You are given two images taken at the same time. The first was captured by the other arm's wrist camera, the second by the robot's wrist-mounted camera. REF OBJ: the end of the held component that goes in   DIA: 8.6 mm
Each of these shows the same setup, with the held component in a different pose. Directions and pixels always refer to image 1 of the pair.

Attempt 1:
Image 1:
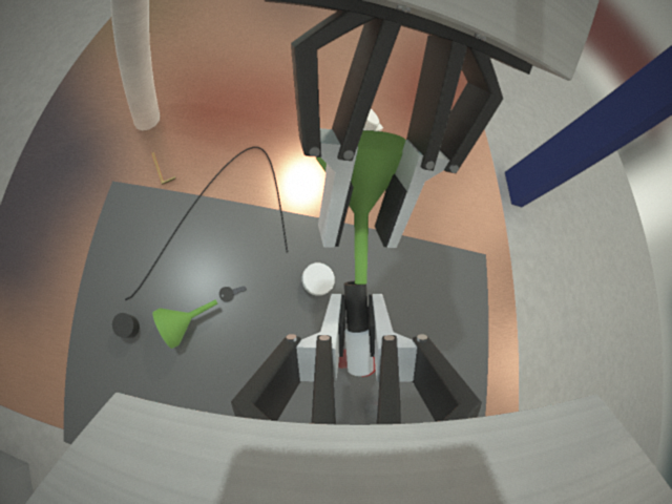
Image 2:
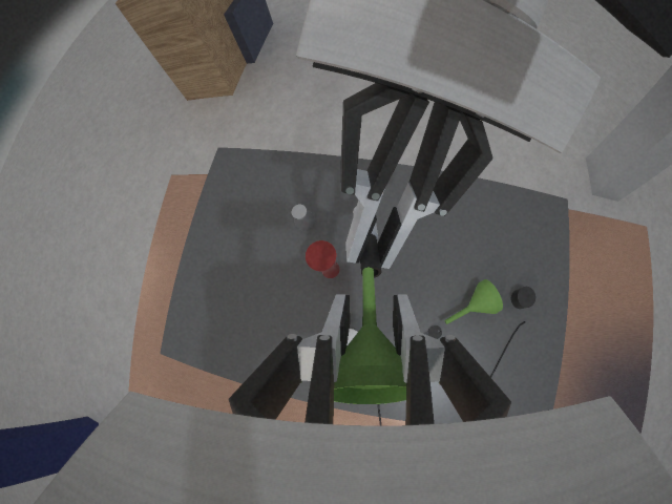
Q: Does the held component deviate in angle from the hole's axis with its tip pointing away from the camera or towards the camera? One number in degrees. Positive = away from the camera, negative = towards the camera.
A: -1

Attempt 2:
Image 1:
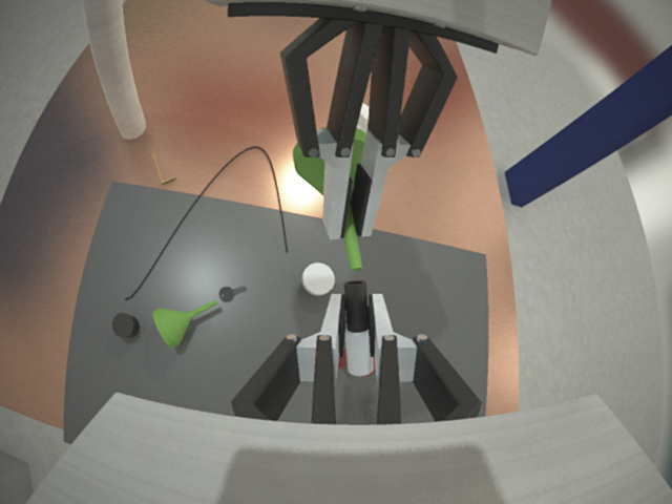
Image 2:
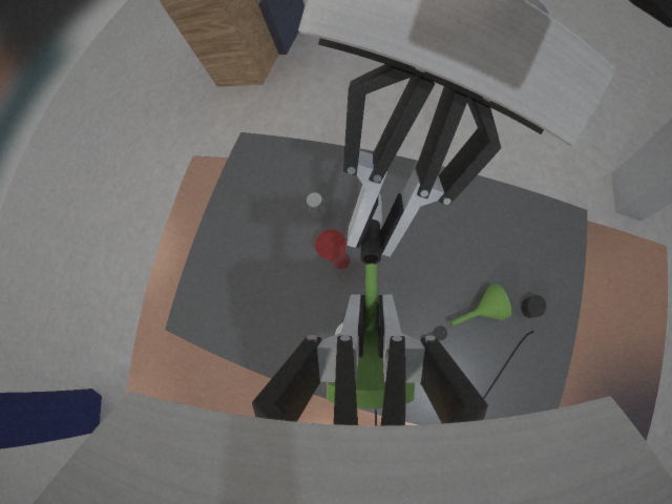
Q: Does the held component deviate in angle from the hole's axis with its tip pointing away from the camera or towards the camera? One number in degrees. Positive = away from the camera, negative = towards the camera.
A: -22

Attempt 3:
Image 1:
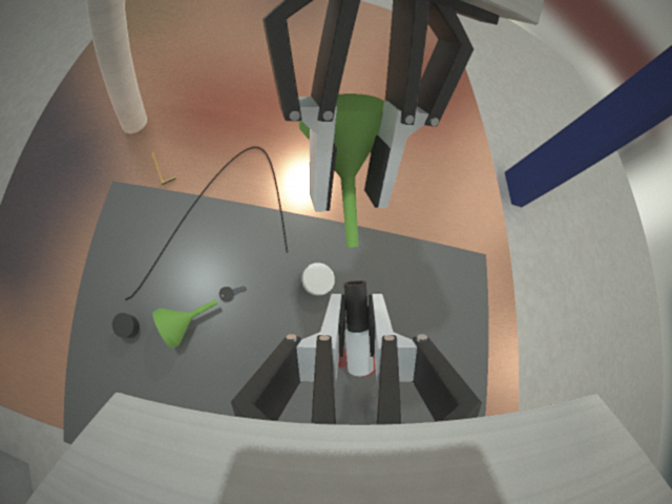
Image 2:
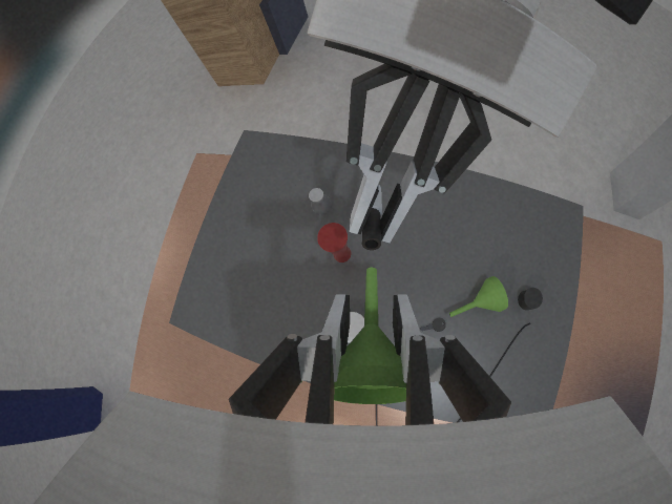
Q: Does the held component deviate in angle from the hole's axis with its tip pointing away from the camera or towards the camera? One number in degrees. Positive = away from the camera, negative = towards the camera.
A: 0

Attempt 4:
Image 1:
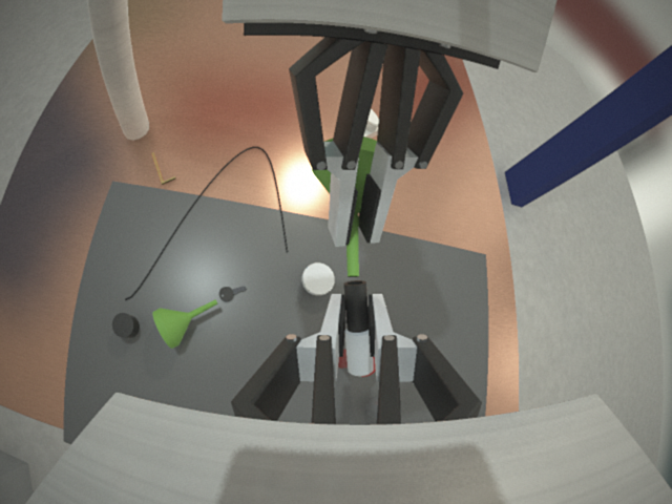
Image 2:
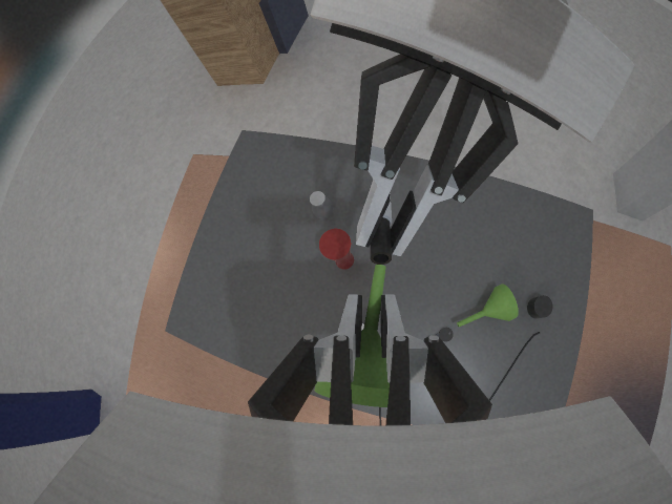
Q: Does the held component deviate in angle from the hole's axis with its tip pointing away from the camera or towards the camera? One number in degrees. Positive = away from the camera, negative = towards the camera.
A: -20

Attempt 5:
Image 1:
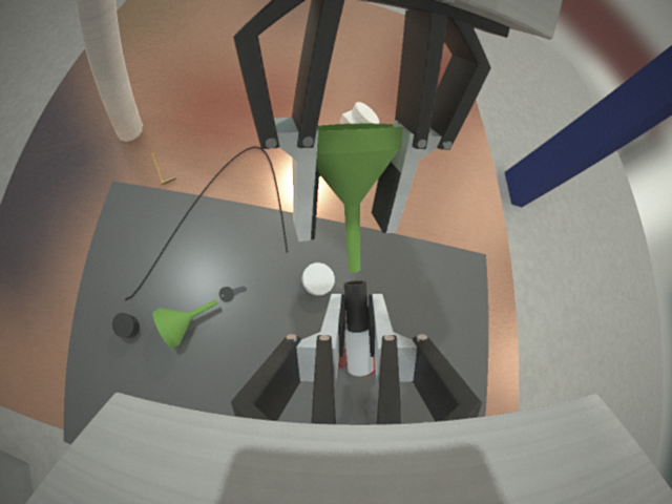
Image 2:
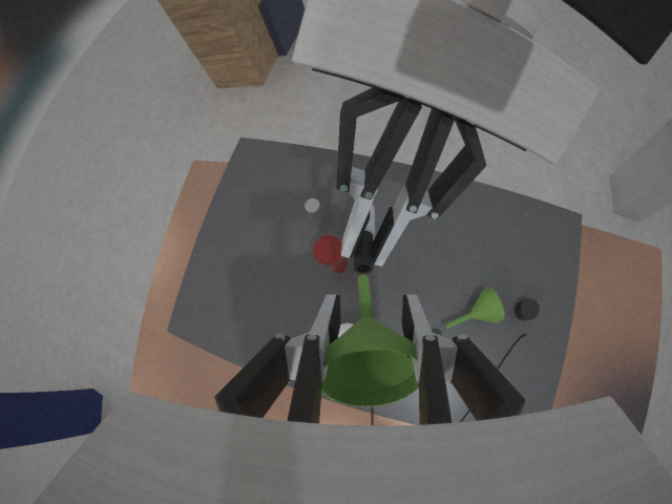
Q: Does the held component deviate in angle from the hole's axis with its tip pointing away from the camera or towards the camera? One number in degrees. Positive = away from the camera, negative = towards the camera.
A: 19
